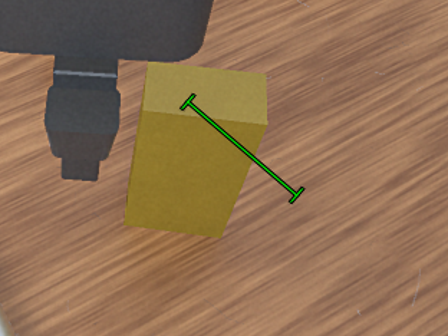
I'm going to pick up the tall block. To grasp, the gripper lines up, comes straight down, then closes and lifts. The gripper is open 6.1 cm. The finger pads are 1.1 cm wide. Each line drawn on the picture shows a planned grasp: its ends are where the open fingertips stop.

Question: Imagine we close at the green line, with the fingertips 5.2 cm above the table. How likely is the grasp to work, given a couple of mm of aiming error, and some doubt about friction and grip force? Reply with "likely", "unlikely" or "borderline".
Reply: unlikely
